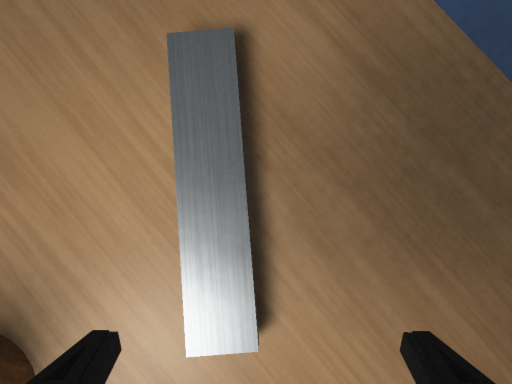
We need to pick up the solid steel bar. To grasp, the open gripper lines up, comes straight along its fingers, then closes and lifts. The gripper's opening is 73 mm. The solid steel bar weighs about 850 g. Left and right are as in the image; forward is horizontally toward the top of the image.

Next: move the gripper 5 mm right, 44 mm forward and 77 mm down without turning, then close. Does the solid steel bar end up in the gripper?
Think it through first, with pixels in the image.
Open fingertips: (197, 192) and (339, 192)
Their height above the table: 11 mm
Way in: a finger hits the solid steel bar at (189, 206).
Answer: No.

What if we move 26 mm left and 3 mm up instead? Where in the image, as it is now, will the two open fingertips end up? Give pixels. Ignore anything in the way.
(13, 343) and (299, 344)
